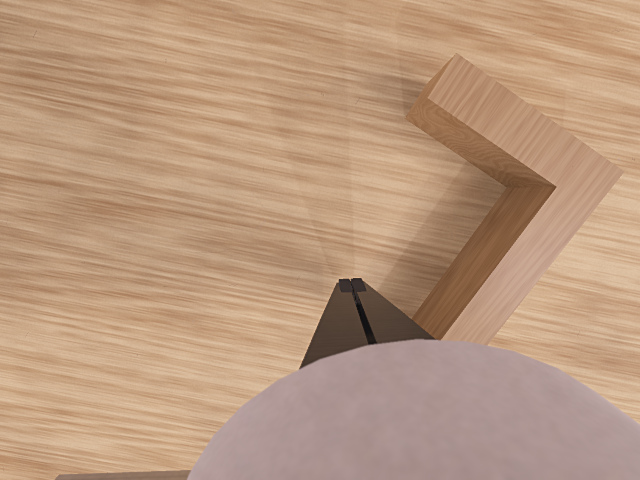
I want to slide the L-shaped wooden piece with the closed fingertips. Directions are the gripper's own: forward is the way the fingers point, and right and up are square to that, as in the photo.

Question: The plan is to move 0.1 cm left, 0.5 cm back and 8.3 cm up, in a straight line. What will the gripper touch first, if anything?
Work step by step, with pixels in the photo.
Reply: Path of the gripper's tip: (350, 298) to (342, 113)
Height above the table: 1.5 cm to 2.0 cm
Nothing is in the way.
Answer: Nothing

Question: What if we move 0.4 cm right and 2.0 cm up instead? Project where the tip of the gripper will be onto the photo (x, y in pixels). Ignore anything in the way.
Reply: (358, 258)

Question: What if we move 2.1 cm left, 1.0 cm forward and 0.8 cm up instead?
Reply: (307, 277)
